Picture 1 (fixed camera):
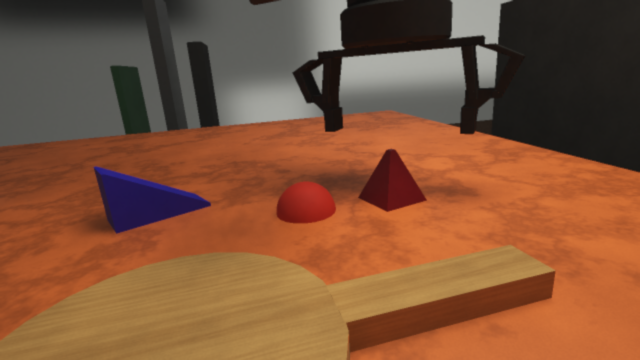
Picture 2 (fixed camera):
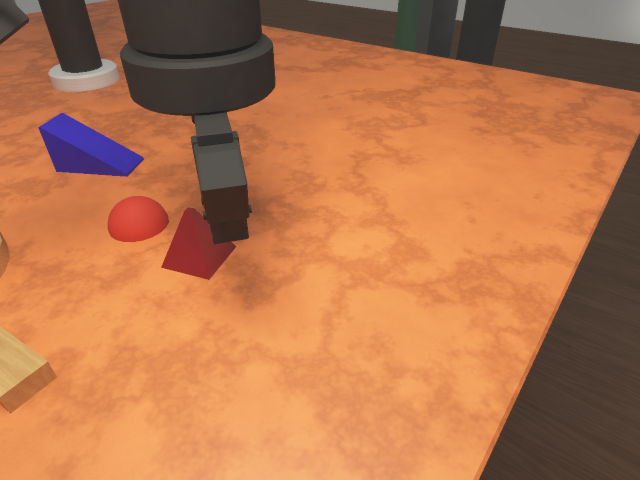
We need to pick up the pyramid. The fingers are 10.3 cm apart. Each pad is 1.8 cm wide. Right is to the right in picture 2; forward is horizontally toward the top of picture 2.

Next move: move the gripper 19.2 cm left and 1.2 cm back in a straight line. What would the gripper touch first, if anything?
Nothing
